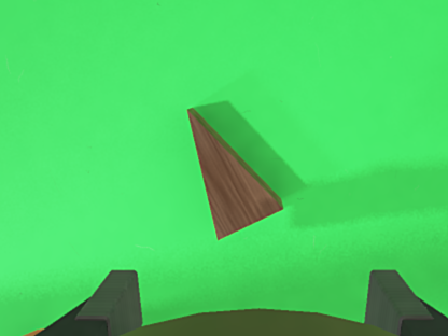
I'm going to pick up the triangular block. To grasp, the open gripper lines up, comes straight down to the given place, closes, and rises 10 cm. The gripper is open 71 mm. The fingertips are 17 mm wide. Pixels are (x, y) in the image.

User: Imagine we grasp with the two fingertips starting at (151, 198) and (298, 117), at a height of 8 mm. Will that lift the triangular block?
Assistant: Yes
